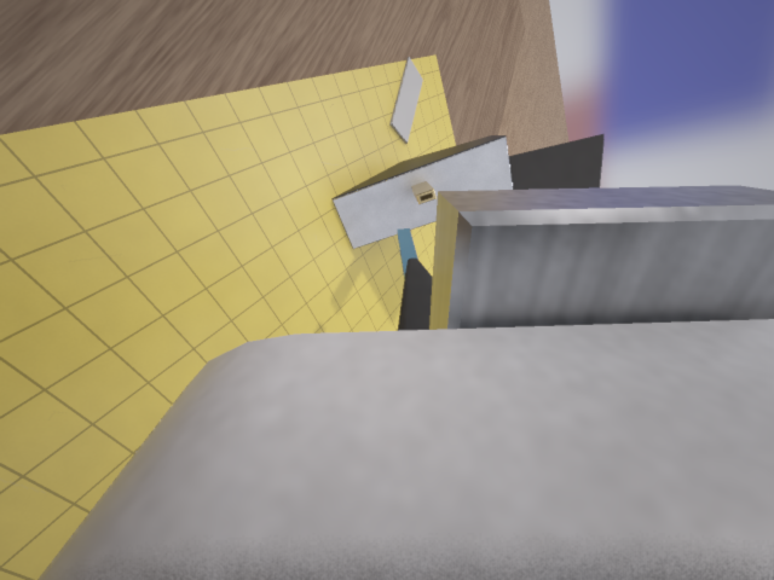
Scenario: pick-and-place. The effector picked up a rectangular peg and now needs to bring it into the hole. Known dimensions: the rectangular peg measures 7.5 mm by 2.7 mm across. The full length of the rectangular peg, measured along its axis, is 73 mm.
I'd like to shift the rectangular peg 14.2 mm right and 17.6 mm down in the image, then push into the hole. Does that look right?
No. That move goes the wrong way. Swing the rectangular peg's tail end 2° up in the image, pivoting on its tip. Twist it 18° counterclockwise, as seen from its tail end. Move the rectangular peg 14.2 mm right and 17.6 mm up in the image. Then push it straight in.

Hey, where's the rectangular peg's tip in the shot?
(403, 230)

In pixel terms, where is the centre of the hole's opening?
(426, 196)

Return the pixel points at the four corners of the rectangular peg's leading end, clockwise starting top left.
(397, 228), (409, 228), (409, 232), (397, 233)

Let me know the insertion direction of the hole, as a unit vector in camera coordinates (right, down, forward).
[-0.03, -0.47, 0.88]

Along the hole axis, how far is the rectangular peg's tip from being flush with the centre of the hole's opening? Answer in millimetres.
Hard to tell when looking along the axis: probably 0 to 15 mm. A side view would help.

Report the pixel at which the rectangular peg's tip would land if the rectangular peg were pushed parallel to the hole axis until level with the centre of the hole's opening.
(402, 225)

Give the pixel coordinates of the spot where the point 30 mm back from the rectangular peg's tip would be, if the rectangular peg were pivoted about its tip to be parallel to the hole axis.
(407, 248)

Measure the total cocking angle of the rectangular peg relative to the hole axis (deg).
2°
